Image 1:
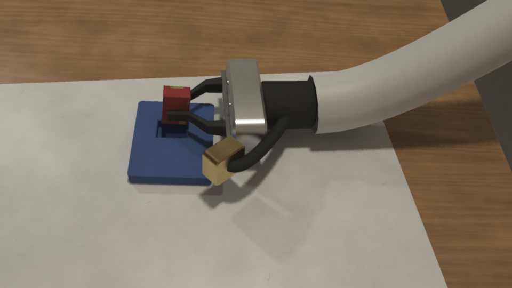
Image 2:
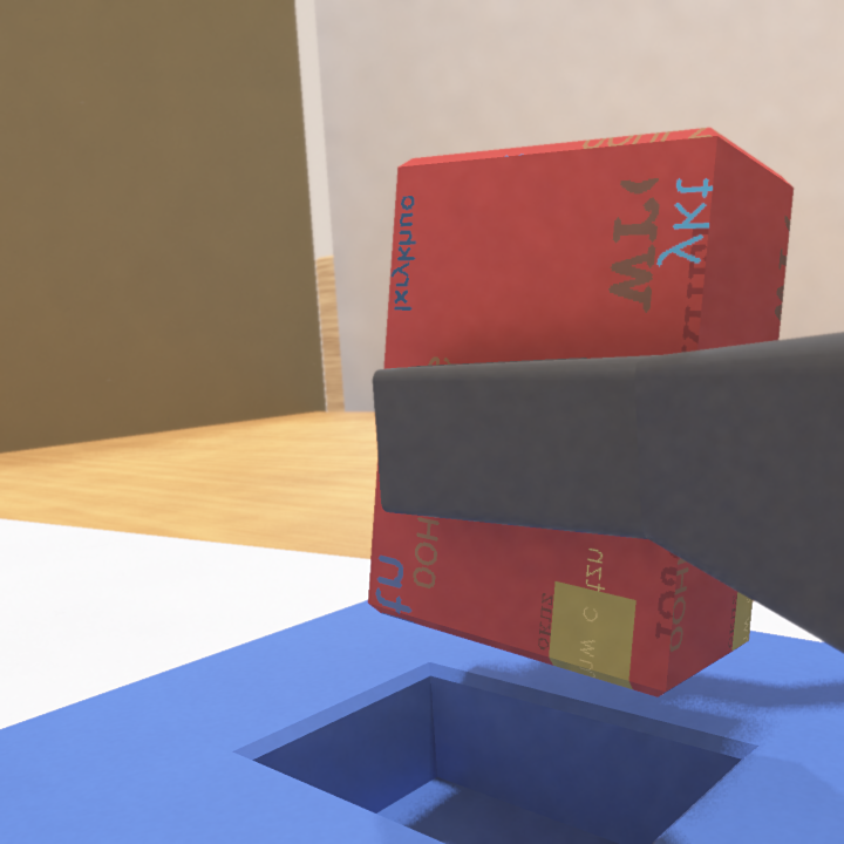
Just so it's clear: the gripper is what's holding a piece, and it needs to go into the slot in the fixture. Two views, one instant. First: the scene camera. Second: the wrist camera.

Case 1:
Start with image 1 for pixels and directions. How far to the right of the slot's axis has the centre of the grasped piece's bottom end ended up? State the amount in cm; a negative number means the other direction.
0.34

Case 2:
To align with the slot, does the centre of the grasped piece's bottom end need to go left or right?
Left

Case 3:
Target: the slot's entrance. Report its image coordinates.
(172, 128)

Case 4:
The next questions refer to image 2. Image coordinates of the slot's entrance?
(485, 748)

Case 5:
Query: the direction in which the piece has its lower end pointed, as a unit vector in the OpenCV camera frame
[-0.07, 1.00, 0.07]

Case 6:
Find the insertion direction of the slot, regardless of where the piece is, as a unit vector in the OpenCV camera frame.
[0.07, 0.99, 0.08]

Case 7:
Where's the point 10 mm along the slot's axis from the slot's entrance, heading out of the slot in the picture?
(479, 640)

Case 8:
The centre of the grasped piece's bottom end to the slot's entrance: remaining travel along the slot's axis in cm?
0.89 cm

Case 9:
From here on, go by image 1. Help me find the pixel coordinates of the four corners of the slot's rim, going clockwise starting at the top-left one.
(158, 120), (188, 121), (187, 137), (155, 136)

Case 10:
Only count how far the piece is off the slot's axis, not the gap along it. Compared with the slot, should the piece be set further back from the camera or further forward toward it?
Further forward

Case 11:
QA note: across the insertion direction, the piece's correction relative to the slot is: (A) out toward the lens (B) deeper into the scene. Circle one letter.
A

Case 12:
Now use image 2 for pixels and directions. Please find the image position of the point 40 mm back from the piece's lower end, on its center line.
(589, 199)

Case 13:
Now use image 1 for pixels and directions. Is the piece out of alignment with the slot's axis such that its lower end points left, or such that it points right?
Left

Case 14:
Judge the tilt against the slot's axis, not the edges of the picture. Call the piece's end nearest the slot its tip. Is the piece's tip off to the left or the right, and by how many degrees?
The left, 6°

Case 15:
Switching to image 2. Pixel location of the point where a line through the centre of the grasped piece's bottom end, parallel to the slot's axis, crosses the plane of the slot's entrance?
(558, 723)

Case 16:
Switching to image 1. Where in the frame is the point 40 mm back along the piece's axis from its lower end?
(176, 93)

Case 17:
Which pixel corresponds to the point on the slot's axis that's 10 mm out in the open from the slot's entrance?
(172, 123)

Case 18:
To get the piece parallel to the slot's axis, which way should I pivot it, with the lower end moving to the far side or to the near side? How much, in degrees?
Far side, 5°

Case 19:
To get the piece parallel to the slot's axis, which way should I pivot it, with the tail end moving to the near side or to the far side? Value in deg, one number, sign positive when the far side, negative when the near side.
-5

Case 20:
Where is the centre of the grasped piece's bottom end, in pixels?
(174, 118)

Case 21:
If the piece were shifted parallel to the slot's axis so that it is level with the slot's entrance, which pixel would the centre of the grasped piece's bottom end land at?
(175, 123)

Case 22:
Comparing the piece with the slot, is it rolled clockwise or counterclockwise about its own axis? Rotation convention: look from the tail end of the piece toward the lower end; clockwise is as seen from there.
Counterclockwise

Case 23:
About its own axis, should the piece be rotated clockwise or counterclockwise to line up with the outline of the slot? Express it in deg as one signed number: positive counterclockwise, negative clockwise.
-4

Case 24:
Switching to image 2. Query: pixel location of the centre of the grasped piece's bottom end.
(553, 631)

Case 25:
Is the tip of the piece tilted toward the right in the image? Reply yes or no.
no

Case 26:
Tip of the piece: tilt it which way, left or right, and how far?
8° to the right

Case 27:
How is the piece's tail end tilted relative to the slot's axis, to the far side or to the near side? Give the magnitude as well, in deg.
Far side, 2°

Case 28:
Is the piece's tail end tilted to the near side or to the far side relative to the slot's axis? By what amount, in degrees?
Far side, 2°
